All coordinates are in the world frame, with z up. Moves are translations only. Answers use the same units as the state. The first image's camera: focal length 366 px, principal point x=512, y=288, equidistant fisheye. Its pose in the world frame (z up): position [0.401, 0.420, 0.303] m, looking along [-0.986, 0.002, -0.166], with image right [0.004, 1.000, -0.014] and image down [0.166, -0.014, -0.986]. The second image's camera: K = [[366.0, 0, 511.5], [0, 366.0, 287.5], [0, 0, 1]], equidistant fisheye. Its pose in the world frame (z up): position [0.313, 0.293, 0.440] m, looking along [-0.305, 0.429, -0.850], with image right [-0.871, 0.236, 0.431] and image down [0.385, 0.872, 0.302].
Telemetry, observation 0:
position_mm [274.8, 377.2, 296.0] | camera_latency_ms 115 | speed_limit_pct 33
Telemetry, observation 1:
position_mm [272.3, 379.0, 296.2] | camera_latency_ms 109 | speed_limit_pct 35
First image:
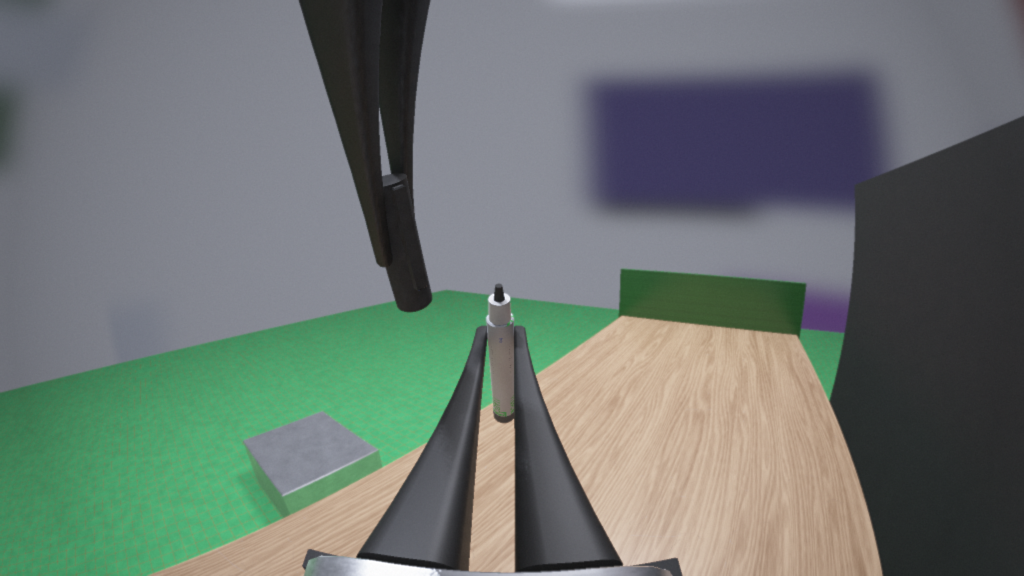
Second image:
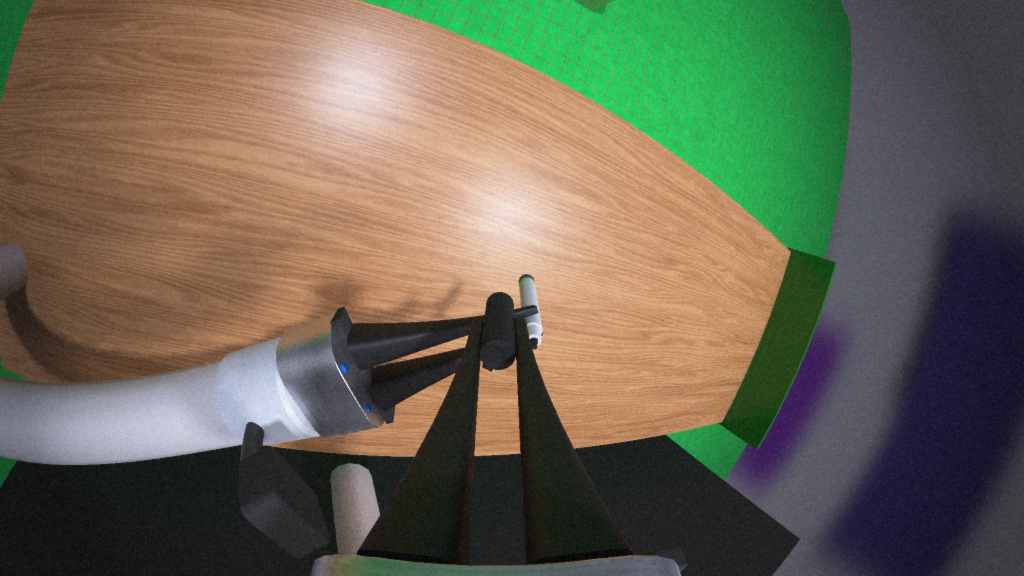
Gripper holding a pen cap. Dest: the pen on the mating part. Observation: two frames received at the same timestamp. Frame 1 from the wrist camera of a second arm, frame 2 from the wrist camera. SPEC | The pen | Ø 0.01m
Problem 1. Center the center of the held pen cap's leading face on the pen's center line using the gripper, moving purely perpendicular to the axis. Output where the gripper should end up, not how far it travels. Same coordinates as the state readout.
[261.4, 411.8, 301.3]
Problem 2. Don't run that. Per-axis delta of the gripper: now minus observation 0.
[-2.5, 1.8, 0.2]
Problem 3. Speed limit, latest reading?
35%
